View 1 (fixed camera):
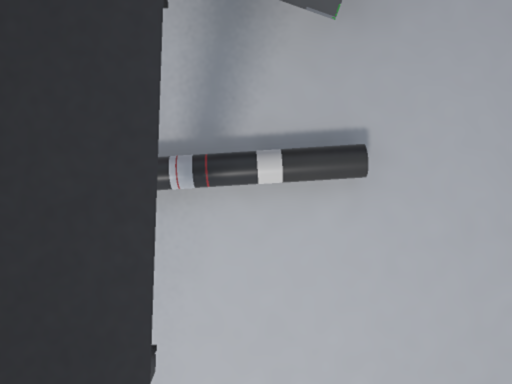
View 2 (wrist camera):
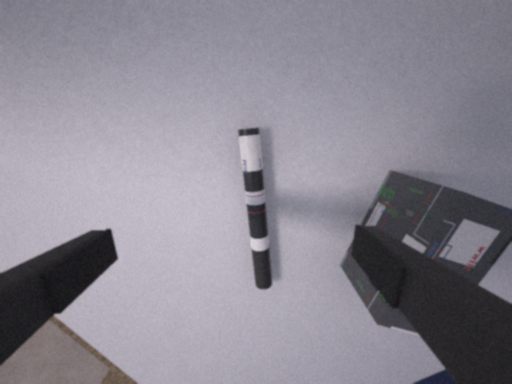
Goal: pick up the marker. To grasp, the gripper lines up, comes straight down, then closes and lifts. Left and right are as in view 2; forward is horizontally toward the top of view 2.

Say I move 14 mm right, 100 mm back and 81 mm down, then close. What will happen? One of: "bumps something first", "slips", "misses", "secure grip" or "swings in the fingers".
misses

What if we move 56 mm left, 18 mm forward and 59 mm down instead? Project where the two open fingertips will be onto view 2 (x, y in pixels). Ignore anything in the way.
(84, 177) and (239, 175)

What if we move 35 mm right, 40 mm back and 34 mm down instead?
(211, 269) and (374, 267)

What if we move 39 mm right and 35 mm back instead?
(206, 304) and (420, 301)

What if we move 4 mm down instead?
(120, 239) and (349, 236)

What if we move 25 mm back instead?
(125, 289) and (345, 285)

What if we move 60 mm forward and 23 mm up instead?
(17, 93) and (420, 87)

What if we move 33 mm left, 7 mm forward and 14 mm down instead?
(66, 216) and (278, 213)

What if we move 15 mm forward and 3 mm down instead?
(112, 211) and (354, 207)
